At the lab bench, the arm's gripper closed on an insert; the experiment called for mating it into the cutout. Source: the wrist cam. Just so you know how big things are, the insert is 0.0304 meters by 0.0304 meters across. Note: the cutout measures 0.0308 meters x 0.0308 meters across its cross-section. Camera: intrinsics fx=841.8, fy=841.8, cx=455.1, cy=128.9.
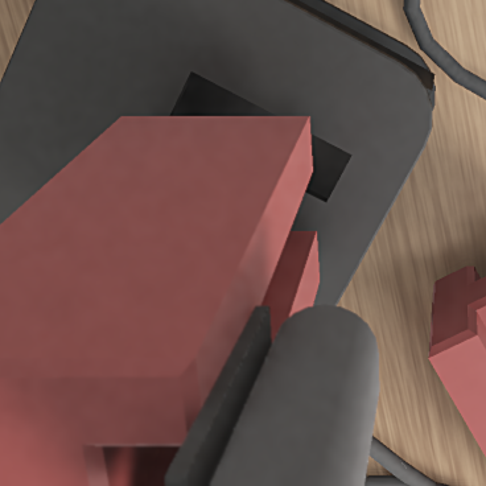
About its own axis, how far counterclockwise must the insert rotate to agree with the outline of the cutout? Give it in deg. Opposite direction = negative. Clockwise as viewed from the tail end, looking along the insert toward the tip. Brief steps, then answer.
Across its tip, its midline runs from (143, 199) to (308, 198)
Matched to the cutout, that would run from (148, 162) to (301, 234)
So it's rolled about 29° counterclockwise
Final answer: -29

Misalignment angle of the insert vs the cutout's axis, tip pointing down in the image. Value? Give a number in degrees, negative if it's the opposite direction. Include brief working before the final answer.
Tip at (226, 198)
50 mm back along its center line: (117, 382)
If it were straight, that would be at (106, 340)
The difference has a component of 43.9 px down in the image
At about 8.1 px/mm, that's 43.9 / 8.1 = 5.4 mm
Its tail end leans asin(5.4 / 50) = 6° that way, so its tip points up in the image
Final answer: -6

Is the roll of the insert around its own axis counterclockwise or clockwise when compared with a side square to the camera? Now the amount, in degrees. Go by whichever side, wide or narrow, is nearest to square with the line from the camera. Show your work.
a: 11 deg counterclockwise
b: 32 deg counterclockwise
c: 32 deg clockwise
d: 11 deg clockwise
Across its tip, its midline runs from (143, 199) to (308, 198)
Square to the camera, that would run from (150, 157) to (298, 238)
So it's rolled about 32° counterclockwise
Final answer: b
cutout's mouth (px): (234, 188)
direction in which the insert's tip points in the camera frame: [-0.01, -0.34, 0.94]
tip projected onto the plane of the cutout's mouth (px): (234, 188)
